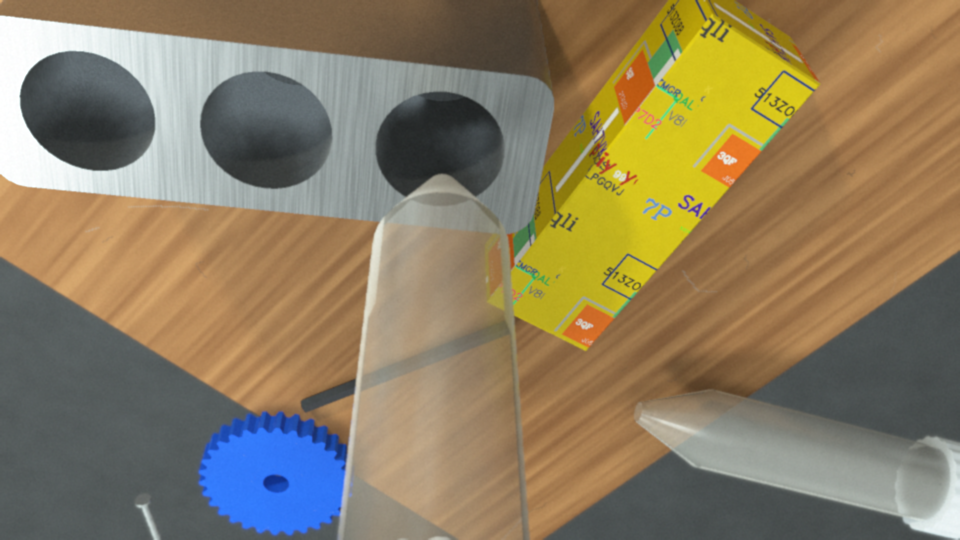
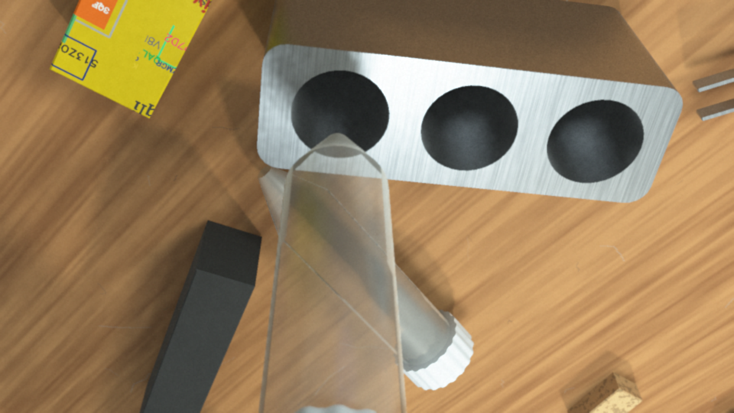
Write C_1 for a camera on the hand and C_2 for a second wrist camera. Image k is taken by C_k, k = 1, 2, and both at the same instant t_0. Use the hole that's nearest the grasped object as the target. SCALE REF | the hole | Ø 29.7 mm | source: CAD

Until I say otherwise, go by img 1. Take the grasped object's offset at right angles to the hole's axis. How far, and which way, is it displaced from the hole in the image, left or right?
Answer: 0.7 mm right
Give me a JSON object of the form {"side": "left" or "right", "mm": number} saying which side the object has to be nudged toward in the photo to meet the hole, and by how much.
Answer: {"side": "left", "mm": 0.7}
